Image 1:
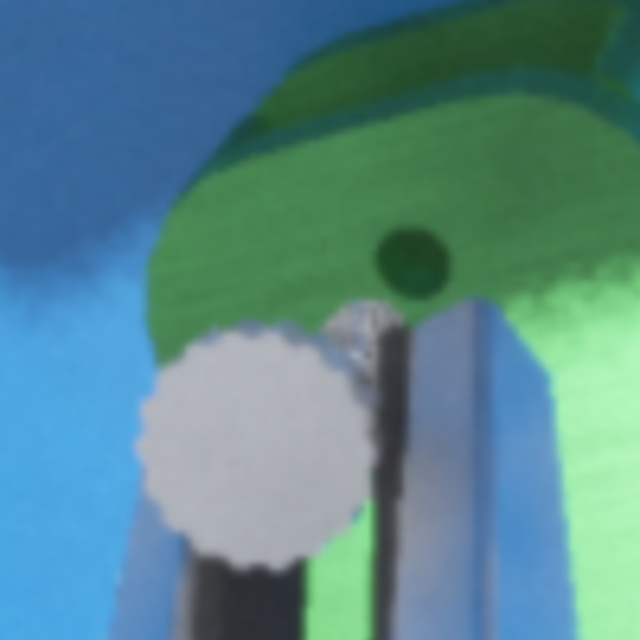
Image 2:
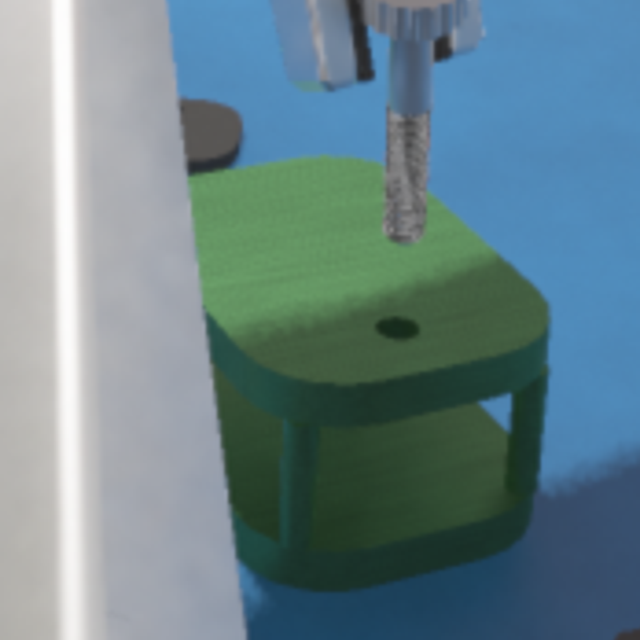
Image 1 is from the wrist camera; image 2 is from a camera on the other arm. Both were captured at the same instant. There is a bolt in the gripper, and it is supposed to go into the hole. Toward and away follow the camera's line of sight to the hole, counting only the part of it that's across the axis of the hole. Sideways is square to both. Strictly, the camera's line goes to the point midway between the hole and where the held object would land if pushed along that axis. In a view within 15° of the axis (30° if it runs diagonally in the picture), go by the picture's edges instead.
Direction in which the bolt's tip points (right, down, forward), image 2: [0.02, 0.78, 0.62]
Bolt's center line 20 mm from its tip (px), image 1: (325, 383)
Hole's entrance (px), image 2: (397, 328)
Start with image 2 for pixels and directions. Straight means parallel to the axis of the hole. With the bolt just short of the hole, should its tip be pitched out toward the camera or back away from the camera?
Out toward the camera
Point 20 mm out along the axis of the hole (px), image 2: (406, 201)
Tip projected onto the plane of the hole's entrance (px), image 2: (397, 328)
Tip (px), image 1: (371, 338)
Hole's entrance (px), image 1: (413, 263)
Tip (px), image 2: (404, 231)
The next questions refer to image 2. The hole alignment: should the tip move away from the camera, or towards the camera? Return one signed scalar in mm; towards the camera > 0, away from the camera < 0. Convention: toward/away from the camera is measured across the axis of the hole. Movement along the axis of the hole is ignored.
0.0
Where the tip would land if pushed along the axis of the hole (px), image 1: (413, 263)
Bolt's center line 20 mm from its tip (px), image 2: (408, 119)
